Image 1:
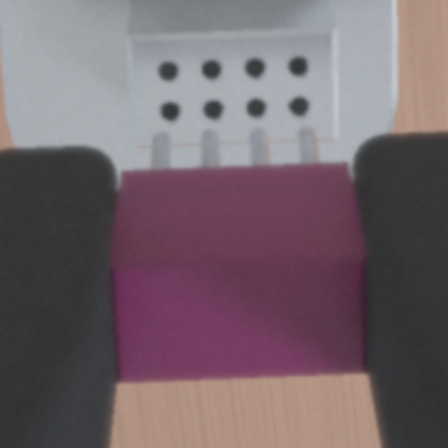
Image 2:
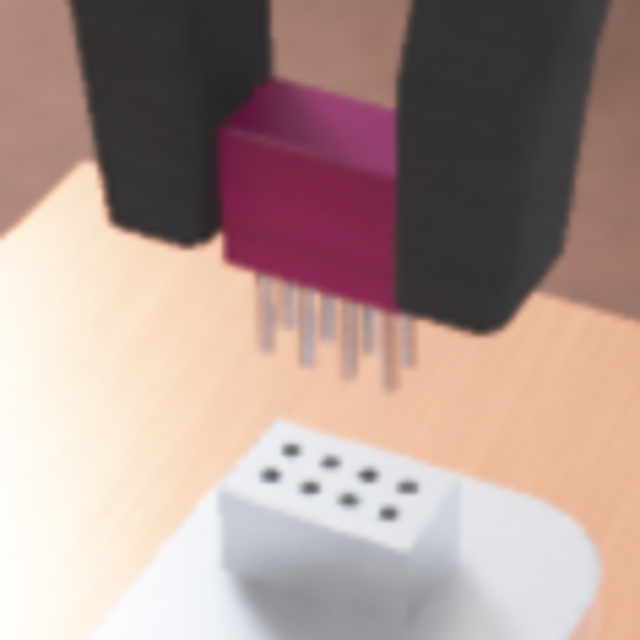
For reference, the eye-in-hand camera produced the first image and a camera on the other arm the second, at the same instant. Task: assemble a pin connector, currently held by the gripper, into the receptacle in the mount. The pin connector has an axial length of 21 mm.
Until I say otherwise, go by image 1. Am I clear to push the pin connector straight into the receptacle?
Yes. It's lined up and straight, so push it straight in.

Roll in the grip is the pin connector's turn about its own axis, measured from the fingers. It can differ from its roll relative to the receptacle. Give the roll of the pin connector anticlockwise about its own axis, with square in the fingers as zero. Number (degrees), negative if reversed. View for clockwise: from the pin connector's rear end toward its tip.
0
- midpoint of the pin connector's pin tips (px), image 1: (235, 159)
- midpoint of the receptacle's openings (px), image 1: (233, 90)
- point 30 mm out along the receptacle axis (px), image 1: (240, 287)
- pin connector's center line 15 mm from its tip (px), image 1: (238, 266)
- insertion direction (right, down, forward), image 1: [-0.02, -0.27, 0.96]
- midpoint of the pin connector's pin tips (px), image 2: (338, 357)
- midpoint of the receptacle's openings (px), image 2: (339, 480)
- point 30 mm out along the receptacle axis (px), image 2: (334, 169)
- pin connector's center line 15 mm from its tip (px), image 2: (336, 197)
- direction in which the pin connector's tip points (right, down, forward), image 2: [-0.01, 0.77, 0.64]
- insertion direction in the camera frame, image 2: [-0.01, 0.77, 0.64]
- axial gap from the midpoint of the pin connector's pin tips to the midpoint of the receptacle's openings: 12.5 mm
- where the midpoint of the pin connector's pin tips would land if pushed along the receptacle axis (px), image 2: (340, 480)
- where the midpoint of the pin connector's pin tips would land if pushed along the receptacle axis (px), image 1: (232, 90)
